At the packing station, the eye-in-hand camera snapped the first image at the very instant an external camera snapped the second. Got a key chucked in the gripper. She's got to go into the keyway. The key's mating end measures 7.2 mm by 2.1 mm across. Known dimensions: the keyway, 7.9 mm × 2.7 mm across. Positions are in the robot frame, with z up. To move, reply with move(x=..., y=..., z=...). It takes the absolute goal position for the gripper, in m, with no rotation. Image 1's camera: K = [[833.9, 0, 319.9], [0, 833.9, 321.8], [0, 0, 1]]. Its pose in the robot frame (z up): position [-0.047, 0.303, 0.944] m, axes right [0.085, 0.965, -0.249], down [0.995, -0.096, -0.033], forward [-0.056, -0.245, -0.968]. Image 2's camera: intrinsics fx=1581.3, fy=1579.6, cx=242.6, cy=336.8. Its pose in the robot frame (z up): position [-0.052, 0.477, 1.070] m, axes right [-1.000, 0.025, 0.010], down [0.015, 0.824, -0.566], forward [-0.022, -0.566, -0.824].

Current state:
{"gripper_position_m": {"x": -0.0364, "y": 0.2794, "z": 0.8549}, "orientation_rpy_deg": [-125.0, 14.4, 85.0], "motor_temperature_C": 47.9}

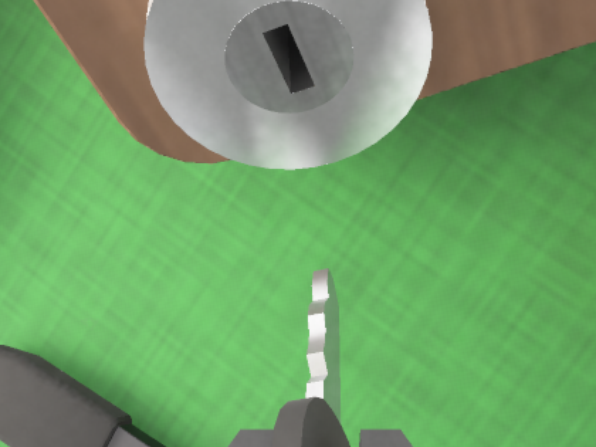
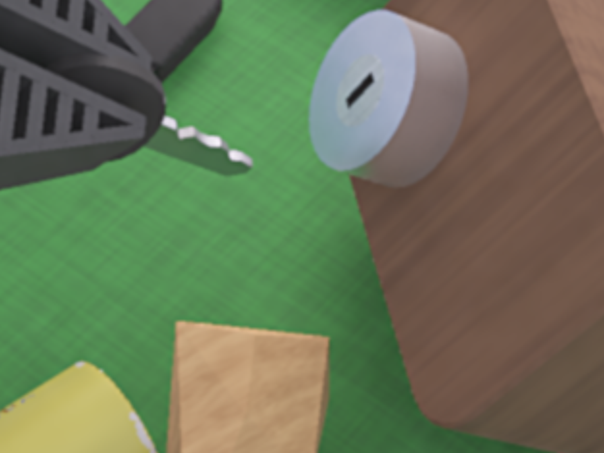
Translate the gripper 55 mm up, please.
move(x=-0.0364, y=0.2794, z=0.9099)
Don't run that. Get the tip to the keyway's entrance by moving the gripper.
move(x=-0.0558, y=0.2841, z=0.8806)
